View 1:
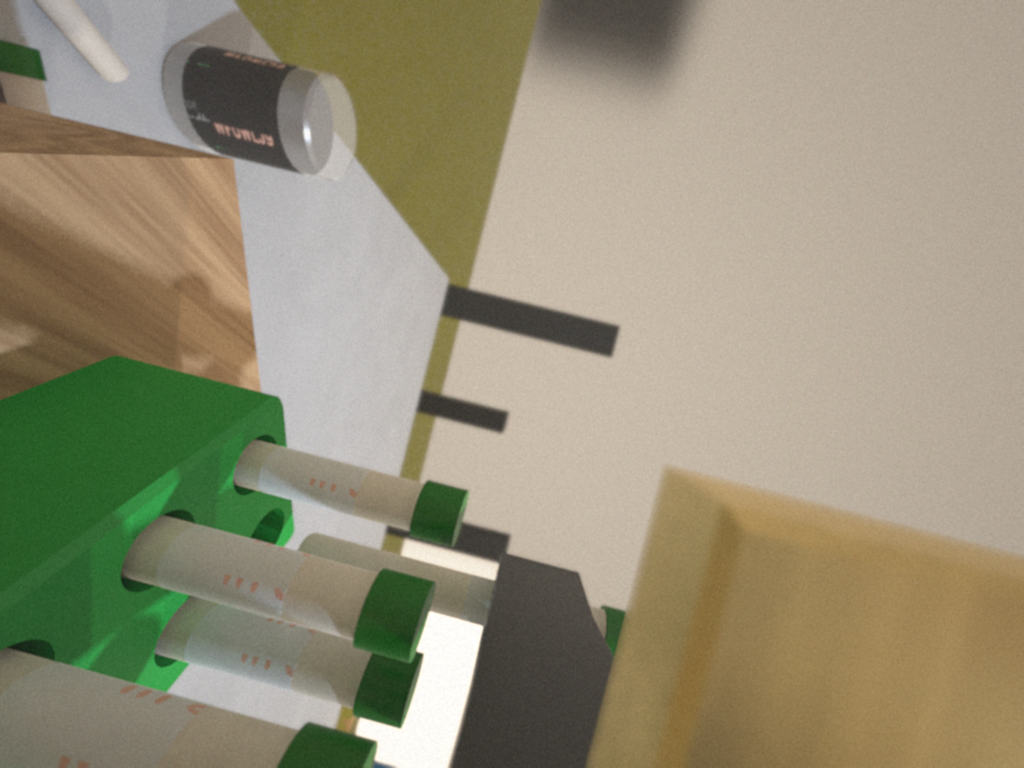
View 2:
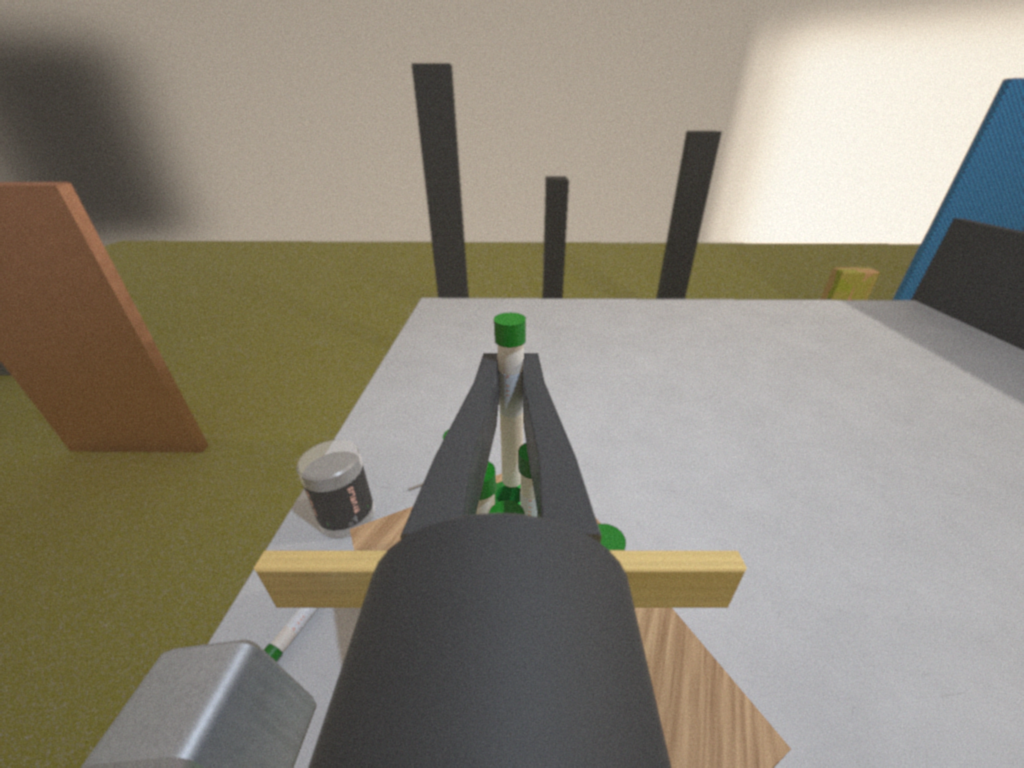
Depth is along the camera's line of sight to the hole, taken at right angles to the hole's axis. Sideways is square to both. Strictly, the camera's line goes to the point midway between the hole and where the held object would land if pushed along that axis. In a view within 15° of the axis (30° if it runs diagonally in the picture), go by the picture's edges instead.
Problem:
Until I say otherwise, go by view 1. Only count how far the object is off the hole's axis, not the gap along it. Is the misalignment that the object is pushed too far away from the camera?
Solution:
Yes
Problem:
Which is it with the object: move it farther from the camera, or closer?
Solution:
Move it closer to the camera, 1.0 mm.
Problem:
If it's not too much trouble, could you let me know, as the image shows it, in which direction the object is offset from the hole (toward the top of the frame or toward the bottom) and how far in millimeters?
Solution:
Toward the bottom of the frame, 1.7 mm
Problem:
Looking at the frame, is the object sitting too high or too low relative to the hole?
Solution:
Too low
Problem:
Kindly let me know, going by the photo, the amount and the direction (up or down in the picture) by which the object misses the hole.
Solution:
Down, 1.7 mm
